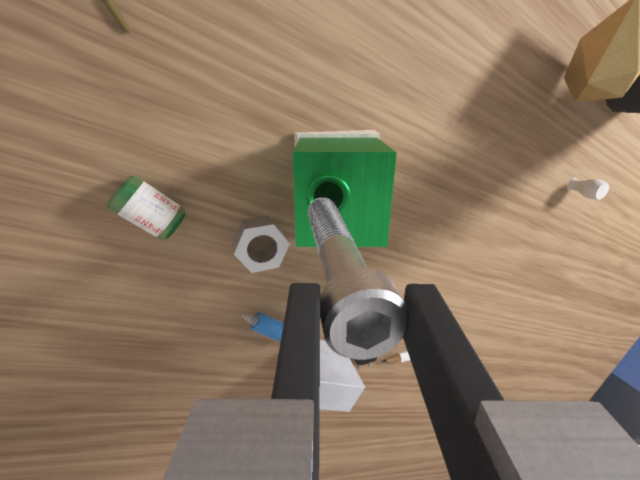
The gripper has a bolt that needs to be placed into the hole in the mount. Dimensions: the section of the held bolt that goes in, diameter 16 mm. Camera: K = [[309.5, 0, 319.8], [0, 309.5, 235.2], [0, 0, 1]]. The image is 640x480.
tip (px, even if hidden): (321, 210)
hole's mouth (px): (328, 197)
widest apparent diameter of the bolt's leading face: 26 px
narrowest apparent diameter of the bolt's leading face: 24 px
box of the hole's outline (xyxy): [313, 183, 343, 212]
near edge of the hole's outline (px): (328, 182)
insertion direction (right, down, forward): [0.00, -0.41, 0.91]
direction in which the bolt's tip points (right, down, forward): [-0.13, -0.41, 0.90]
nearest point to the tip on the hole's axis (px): (328, 199)
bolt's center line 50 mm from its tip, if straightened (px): (321, 251)
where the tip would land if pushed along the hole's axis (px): (321, 208)
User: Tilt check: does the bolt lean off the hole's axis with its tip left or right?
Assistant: left
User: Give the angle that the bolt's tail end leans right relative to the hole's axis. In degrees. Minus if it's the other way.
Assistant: 8
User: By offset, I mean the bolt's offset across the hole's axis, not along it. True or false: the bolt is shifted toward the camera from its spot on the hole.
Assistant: False
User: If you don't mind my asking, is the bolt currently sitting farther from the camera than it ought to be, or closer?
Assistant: farther
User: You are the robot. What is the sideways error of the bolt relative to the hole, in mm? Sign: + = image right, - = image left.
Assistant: -4.0 mm
